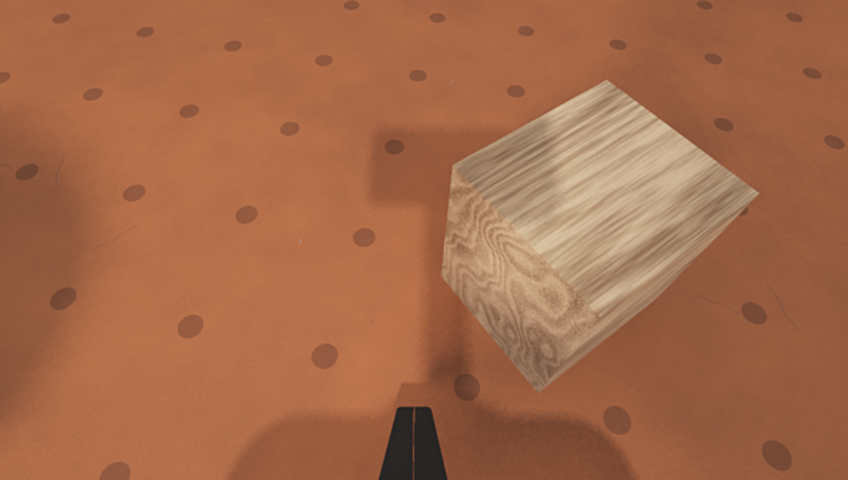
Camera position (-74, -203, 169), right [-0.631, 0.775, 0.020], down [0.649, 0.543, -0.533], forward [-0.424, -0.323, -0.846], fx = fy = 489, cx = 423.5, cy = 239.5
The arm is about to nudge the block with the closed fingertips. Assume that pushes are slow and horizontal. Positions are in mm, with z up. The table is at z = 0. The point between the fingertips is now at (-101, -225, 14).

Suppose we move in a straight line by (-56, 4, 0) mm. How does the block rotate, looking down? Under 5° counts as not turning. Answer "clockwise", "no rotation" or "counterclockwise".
no rotation

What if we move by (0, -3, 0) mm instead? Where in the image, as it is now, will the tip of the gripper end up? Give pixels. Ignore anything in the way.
(405, 404)
